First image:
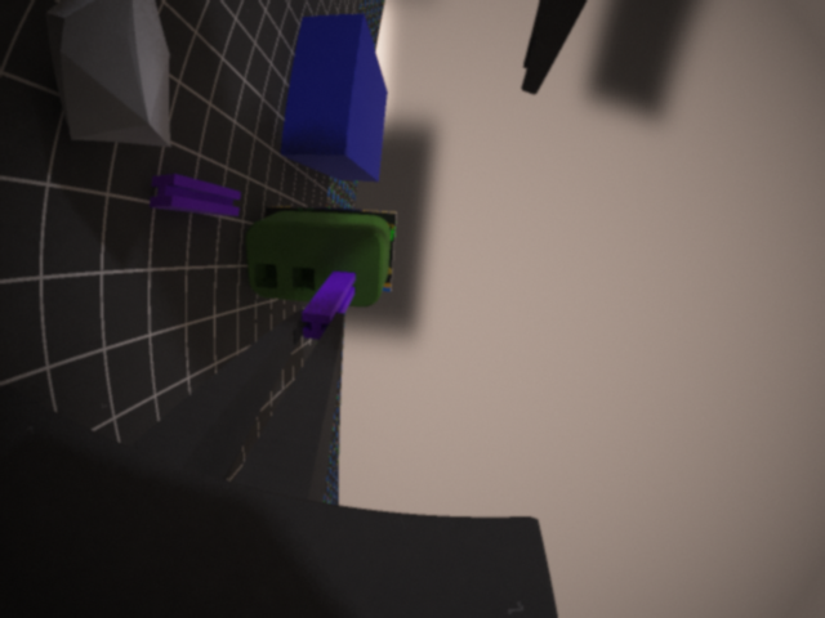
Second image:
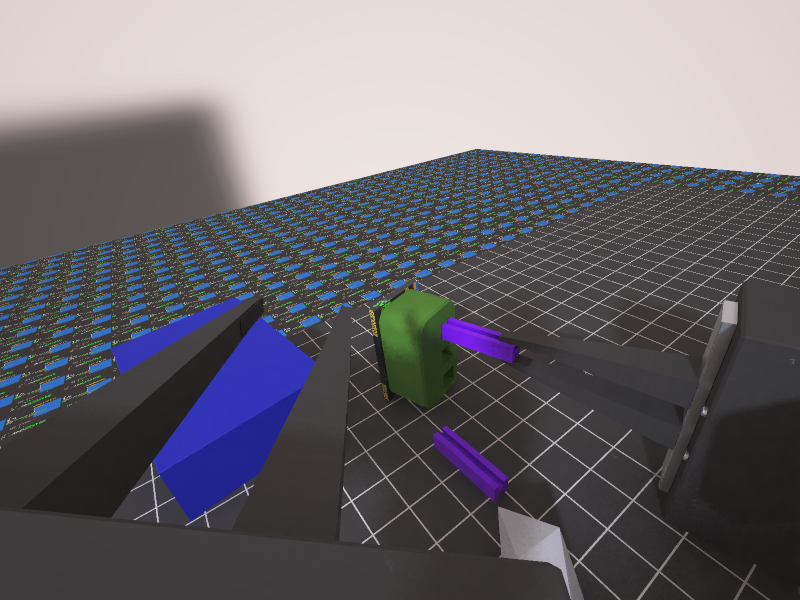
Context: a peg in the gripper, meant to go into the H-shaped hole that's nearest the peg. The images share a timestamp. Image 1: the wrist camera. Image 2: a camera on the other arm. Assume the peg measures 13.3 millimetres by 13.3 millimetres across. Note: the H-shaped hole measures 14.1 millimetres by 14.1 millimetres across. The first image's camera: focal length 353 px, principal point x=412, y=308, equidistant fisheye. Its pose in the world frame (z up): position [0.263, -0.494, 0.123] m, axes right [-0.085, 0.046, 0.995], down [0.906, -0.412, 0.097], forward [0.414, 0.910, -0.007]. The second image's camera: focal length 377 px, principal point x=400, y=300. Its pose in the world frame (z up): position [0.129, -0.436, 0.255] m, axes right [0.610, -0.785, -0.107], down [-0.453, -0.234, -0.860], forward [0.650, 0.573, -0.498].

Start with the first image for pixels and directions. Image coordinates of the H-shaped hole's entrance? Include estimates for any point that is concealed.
x=344, y=282
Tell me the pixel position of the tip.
x=344, y=282
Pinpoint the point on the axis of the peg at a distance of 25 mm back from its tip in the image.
x=334, y=298
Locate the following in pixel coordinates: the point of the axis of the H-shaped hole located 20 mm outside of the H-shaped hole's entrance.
x=336, y=294
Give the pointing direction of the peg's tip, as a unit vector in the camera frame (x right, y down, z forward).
[0.05, -0.41, 0.91]
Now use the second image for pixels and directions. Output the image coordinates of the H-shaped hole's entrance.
x=445, y=328
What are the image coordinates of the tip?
x=446, y=328
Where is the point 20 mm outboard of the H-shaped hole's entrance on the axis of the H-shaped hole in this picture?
x=467, y=335
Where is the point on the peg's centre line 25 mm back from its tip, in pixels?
x=473, y=337
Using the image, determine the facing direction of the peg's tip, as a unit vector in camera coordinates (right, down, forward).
[-0.79, -0.23, 0.57]
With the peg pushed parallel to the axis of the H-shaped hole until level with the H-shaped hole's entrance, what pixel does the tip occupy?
x=445, y=328
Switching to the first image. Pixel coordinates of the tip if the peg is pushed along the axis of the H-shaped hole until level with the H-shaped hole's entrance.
x=344, y=282
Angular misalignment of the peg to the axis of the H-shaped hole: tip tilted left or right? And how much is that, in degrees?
0°
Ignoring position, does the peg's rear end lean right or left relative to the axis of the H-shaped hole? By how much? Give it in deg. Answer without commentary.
0°
